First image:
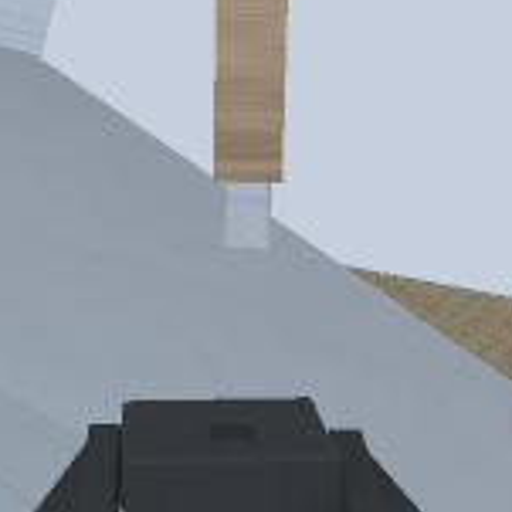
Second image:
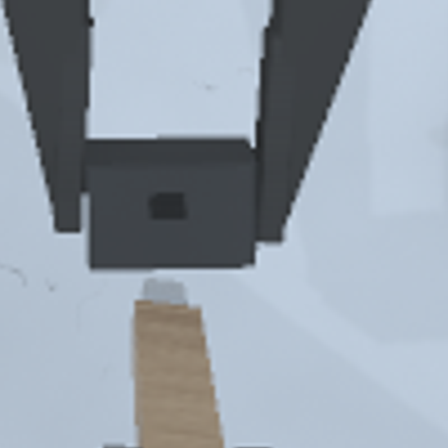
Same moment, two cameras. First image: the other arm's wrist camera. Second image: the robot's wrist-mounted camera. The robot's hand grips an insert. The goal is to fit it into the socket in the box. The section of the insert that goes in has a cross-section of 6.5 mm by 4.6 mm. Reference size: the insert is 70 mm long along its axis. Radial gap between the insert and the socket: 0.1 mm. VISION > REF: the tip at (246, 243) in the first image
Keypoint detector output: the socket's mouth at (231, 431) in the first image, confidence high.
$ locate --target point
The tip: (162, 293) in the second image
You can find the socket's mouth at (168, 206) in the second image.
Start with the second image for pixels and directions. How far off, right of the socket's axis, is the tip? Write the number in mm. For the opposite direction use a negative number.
-2.6
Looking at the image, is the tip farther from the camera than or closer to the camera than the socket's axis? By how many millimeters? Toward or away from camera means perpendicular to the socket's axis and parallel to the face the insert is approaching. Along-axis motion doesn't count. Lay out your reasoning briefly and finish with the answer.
The second image: tip at (162, 293), socket at (168, 206)
The first image: tip at (246, 243), socket at (231, 431)
Let g be the gap along the axis, d the offset away from the second image's camera, and s the offset to the right in the second image
s ≈ -2.6 mm
In the second image it looks 12.9 mm out along the axis: 0.34 g + 0.94 d + 0.02 s = 12.9
In the first image it looks 25.8 mm out along the axis: 0.9 g + 0.42 d - 0.1 s = 25.8
Solving: g = 26.4 mm, d = 4.2 mm
=> Farther, 4.2 mm
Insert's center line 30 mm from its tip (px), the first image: (251, 30)
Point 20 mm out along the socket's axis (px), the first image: (234, 296)
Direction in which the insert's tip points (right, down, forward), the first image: [-0.01, 0.98, 0.18]
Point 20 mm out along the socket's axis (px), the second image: (174, 250)
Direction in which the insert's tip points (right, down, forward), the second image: [-0.01, -0.25, 0.97]
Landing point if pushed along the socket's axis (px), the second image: (156, 231)
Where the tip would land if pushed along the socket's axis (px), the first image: (242, 417)
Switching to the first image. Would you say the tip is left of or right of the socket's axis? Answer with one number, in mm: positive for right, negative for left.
1.5
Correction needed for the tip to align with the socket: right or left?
Left
